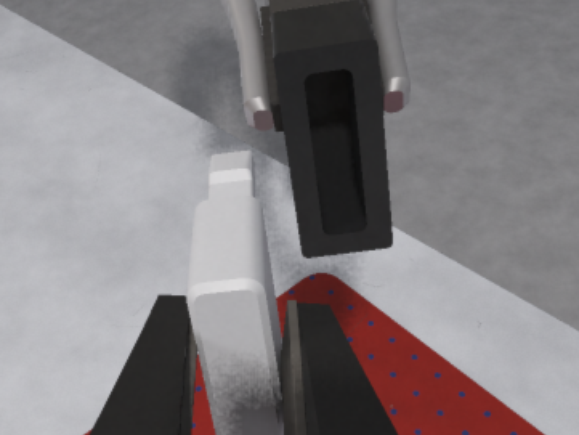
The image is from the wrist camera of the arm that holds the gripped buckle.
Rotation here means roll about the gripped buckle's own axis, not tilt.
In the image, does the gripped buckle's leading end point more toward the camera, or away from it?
away

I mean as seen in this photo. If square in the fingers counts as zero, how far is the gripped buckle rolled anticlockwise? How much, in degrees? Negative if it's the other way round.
+12

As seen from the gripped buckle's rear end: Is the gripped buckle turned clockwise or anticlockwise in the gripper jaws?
anticlockwise

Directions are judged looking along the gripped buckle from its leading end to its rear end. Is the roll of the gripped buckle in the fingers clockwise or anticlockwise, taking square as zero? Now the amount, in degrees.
clockwise, 12°

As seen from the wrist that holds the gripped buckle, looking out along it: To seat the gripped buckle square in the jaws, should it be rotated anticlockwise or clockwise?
clockwise
